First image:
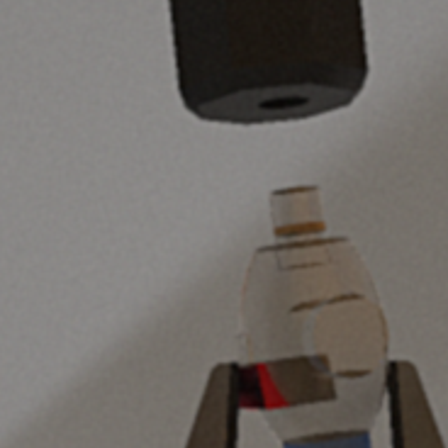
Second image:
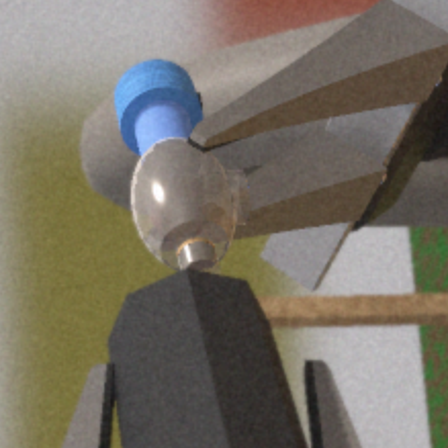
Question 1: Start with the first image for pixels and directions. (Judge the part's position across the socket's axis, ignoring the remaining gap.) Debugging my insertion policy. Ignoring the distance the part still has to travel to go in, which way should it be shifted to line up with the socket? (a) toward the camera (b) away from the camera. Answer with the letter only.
b
